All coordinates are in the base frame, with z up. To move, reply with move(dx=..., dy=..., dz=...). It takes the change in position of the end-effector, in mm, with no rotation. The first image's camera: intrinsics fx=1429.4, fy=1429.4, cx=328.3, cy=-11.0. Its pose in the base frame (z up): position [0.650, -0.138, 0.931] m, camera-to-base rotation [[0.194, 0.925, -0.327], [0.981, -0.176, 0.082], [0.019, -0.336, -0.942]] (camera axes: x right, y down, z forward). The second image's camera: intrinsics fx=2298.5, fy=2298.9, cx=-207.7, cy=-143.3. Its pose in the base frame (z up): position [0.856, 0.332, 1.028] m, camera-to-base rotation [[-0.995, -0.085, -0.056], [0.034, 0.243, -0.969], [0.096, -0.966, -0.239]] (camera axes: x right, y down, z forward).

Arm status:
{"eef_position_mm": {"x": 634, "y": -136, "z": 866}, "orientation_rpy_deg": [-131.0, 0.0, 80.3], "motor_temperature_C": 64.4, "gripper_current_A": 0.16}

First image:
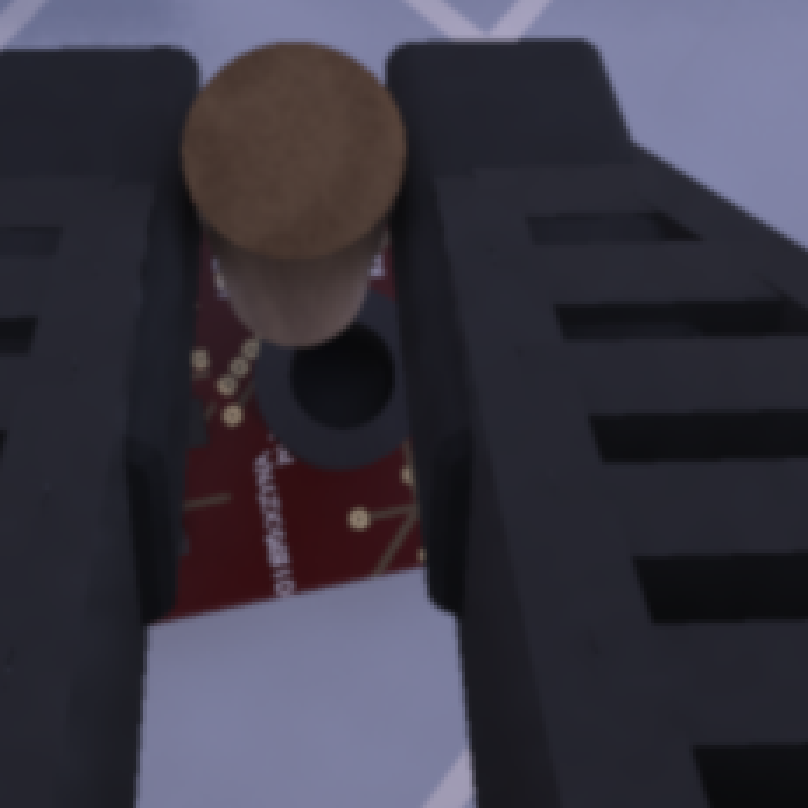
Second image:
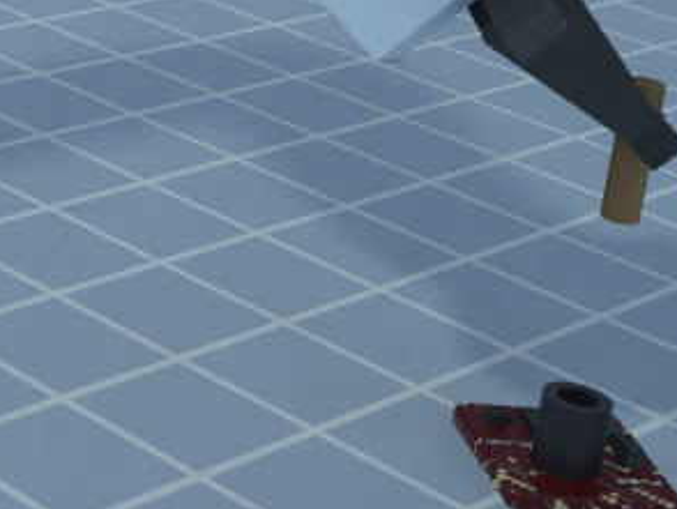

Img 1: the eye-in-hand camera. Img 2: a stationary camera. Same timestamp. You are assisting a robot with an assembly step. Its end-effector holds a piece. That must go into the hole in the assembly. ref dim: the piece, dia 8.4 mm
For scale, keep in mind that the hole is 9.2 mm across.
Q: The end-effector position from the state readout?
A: {"x": 634, "y": -136, "z": 866}

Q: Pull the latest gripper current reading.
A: 0.16 A

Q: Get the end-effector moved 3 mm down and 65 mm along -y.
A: move(dx=0, dy=-65, dz=-3)
